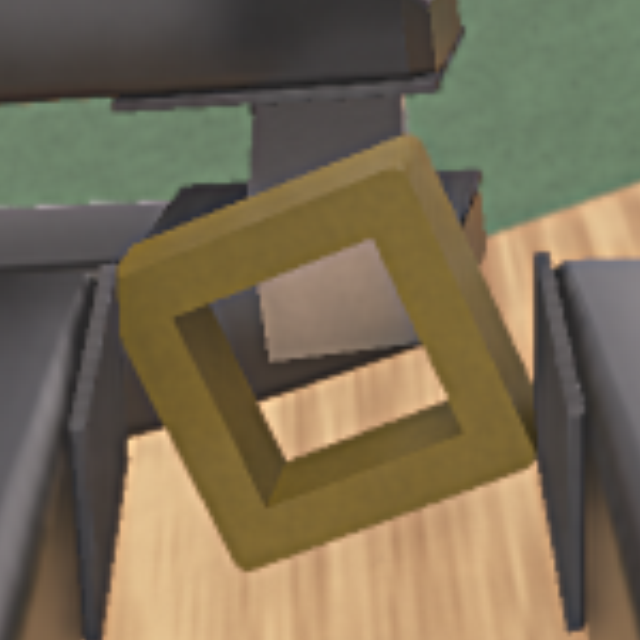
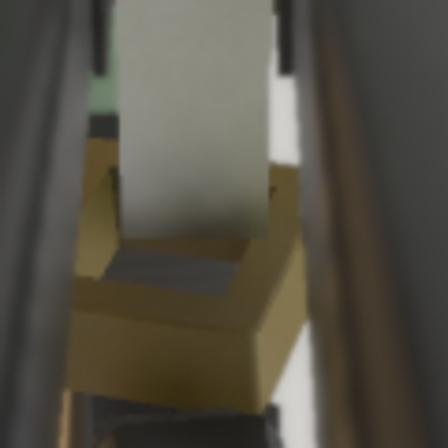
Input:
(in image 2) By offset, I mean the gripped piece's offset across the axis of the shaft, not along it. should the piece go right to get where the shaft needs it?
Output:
yes
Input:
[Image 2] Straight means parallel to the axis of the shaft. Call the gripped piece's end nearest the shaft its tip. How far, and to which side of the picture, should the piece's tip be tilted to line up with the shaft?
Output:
3.6° to the right
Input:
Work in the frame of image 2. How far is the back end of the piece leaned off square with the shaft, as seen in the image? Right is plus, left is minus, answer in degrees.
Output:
3.6°
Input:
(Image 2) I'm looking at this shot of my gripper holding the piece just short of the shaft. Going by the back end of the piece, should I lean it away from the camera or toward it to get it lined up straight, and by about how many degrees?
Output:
Away from the camera, 8.4°
